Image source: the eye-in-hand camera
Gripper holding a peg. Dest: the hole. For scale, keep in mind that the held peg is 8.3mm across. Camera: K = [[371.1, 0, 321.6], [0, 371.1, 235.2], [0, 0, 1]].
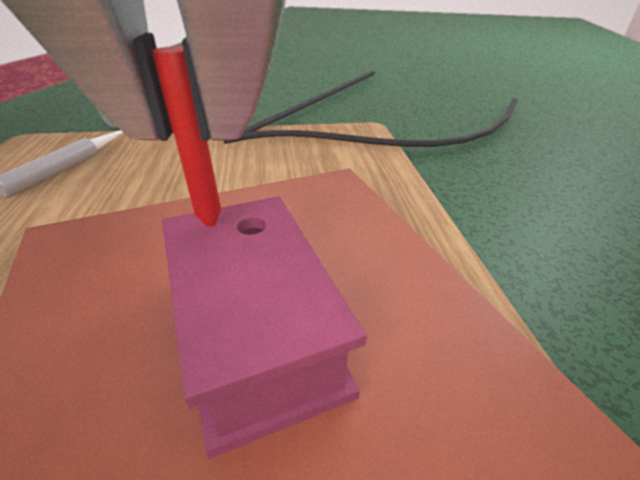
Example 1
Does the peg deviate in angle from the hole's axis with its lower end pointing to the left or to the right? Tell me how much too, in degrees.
1 deg right
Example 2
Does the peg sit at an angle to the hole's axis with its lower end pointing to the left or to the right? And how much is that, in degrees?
1 deg right
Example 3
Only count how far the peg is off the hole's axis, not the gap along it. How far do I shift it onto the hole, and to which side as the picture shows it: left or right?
12 mm to the right
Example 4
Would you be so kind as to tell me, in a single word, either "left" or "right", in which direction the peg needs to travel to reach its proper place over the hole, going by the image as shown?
right
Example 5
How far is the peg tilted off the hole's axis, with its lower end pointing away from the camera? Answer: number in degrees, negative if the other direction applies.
-1
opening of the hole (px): [251, 226]
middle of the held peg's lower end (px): [210, 224]
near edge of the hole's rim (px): [253, 234]
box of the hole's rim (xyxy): [236, 217, 266, 234]
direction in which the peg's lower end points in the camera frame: [0.01, 0.80, 0.59]
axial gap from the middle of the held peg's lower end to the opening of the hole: 0.002 m
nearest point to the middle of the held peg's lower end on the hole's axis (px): [250, 222]
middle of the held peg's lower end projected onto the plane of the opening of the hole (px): [211, 228]
